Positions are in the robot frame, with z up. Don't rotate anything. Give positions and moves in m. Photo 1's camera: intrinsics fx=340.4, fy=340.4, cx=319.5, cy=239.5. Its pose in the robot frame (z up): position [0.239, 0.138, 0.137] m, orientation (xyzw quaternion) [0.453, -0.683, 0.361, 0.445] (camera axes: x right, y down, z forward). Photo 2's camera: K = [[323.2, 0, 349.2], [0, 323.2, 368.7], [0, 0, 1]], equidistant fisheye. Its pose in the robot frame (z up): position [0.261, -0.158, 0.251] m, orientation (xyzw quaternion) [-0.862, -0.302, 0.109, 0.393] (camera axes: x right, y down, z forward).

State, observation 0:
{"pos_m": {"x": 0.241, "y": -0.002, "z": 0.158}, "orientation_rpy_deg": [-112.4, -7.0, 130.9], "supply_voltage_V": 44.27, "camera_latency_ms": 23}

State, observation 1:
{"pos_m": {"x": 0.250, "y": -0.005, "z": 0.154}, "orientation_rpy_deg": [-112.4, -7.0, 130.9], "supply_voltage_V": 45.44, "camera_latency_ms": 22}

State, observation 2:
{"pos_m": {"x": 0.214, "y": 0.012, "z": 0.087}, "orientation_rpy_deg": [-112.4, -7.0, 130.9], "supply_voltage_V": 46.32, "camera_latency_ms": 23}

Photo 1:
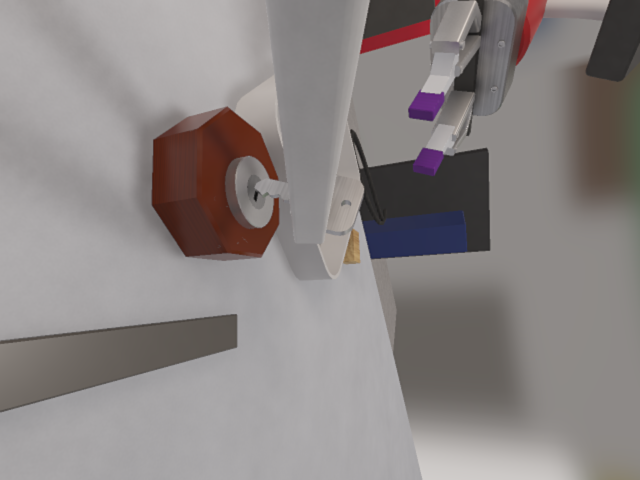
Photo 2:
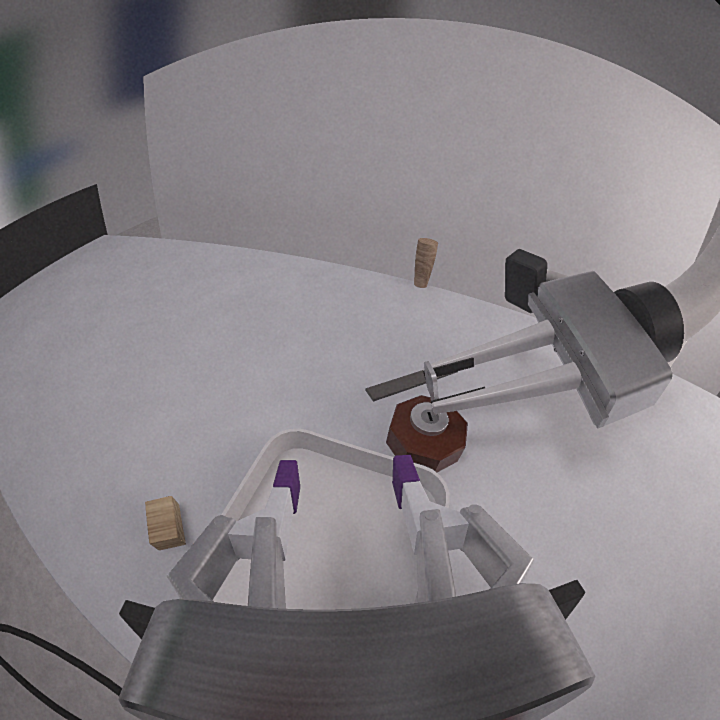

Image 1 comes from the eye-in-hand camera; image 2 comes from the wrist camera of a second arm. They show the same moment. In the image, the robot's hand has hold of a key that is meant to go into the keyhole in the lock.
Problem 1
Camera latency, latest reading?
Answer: 23 ms

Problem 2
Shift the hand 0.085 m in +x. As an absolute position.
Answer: {"x": 0.299, "y": 0.012, "z": 0.087}

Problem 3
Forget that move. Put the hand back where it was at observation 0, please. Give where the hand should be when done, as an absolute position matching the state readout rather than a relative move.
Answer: {"x": 0.241, "y": -0.002, "z": 0.158}

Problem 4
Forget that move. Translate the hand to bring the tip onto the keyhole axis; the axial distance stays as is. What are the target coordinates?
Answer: {"x": 0.212, "y": 0.010, "z": 0.087}
